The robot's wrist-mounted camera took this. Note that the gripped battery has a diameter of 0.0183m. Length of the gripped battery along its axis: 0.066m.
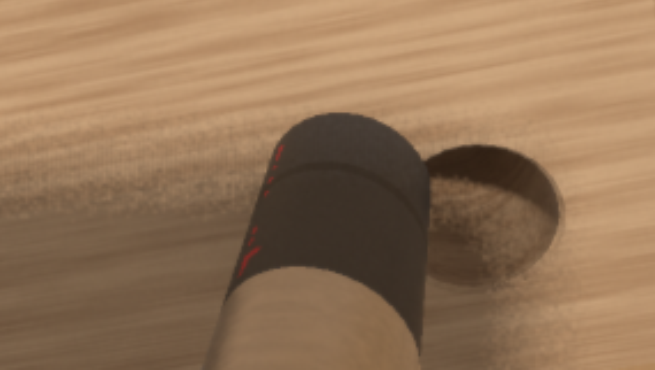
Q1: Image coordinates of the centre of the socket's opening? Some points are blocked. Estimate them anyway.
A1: (475, 220)
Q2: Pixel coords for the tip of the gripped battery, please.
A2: (349, 181)
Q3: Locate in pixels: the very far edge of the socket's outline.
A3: (488, 289)
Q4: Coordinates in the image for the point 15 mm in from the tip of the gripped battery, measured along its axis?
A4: (330, 277)
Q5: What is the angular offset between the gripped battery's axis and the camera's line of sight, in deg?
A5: 37
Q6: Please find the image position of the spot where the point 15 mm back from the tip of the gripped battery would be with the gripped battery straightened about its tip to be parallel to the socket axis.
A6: (360, 279)
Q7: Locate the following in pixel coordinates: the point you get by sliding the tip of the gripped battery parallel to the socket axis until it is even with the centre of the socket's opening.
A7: (347, 172)
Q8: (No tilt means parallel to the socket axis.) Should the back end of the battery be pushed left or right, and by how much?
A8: Right, 11°
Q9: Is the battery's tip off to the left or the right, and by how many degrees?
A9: The right, 11°
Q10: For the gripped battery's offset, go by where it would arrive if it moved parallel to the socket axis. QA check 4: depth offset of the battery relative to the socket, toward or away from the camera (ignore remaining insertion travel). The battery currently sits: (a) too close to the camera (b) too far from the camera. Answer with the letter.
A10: a
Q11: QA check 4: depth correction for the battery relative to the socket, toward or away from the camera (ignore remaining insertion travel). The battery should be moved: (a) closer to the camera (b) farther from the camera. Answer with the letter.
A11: b
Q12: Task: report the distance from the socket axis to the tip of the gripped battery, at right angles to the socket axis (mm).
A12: 16.1
